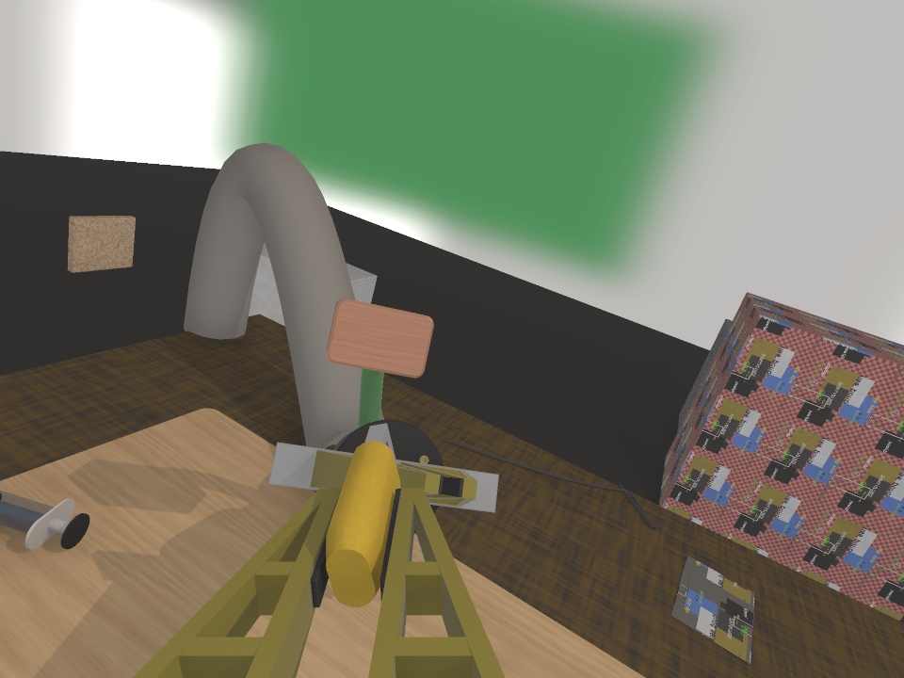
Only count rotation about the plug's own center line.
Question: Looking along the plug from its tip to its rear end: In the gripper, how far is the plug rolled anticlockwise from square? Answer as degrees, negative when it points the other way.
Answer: -11

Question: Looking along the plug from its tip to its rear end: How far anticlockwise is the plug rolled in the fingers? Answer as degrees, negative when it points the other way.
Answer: -11

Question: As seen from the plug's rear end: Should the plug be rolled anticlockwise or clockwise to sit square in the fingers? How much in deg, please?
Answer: 11° clockwise
